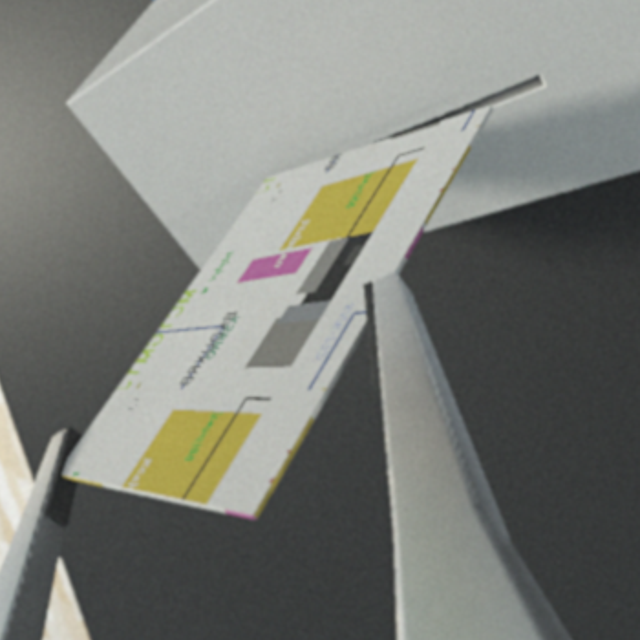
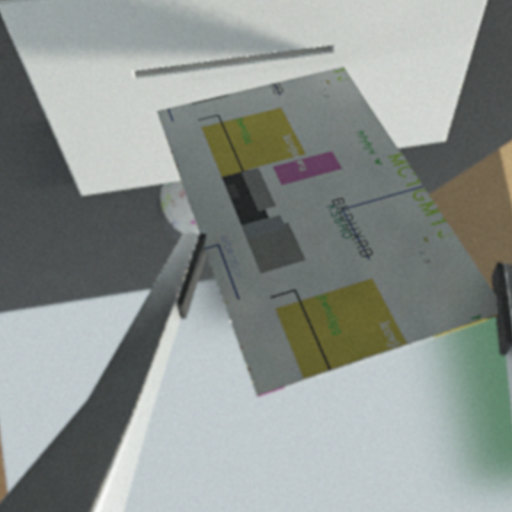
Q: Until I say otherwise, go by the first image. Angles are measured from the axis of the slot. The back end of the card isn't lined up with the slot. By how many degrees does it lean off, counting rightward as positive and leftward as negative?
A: -5°
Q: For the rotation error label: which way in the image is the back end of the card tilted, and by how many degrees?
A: Left, 5°
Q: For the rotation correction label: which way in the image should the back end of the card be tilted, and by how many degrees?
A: Right, 5°
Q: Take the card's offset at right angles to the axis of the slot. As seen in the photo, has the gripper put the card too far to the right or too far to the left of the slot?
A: It has put it too far to the left.
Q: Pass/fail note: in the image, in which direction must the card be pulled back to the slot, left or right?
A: Right
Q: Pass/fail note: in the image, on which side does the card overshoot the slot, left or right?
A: Left
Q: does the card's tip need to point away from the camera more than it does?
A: yes
